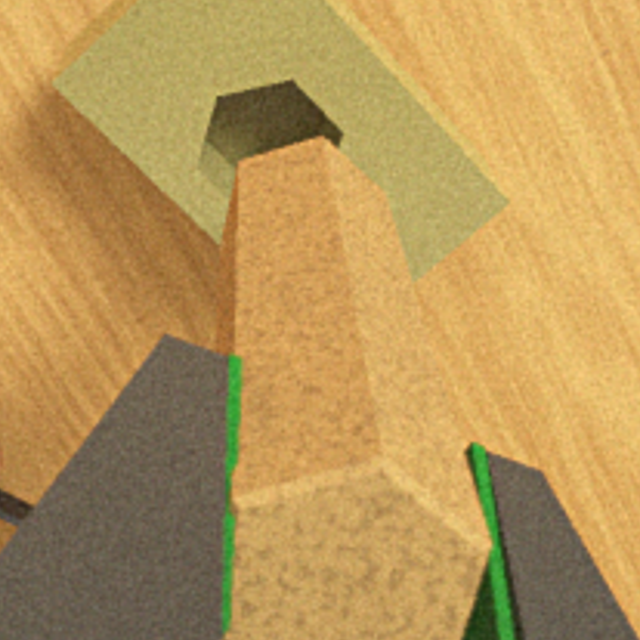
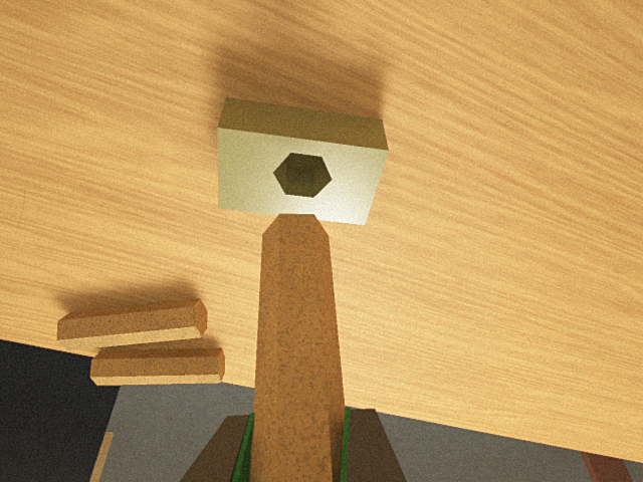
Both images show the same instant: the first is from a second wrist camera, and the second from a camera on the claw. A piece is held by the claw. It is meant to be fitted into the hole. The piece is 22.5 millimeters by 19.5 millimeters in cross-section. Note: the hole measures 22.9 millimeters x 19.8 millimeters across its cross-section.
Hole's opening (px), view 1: x=269, y=150
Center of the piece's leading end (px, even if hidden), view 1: x=302, y=215
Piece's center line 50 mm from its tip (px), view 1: x=322, y=385
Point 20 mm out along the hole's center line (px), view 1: x=276, y=196
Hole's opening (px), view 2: x=302, y=176
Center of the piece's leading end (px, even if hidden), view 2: x=295, y=233
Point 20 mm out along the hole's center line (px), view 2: x=301, y=210
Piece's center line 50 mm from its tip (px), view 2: x=298, y=368
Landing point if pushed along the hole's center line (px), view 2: x=297, y=181
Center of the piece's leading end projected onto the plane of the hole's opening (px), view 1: x=289, y=146

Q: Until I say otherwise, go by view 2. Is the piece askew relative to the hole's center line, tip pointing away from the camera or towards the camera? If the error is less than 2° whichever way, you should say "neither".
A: neither

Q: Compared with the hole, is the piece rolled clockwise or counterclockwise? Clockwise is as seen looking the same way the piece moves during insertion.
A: Counterclockwise

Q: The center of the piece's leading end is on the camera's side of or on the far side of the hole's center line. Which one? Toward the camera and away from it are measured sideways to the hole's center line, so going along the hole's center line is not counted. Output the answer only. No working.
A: Far side

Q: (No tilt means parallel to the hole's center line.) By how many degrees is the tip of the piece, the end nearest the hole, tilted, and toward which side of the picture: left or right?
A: 3° to the left

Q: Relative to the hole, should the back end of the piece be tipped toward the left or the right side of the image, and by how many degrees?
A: Toward the left side, 3 degrees

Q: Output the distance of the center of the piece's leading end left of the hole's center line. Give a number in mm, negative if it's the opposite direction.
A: 1.8

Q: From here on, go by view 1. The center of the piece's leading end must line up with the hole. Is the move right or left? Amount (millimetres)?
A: Left, 3.1 mm
